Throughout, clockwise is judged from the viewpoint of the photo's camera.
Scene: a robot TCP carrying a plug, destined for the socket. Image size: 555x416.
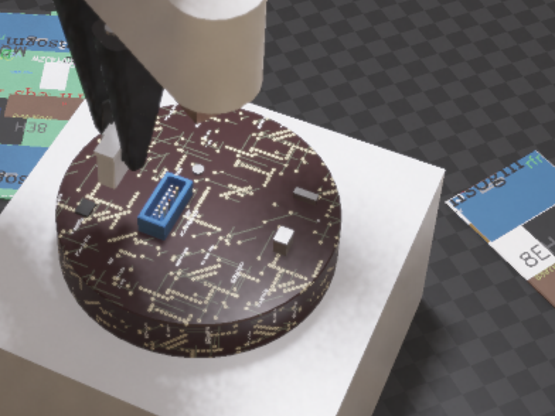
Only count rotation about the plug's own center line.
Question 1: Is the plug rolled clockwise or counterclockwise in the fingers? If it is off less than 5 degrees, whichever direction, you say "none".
counterclockwise
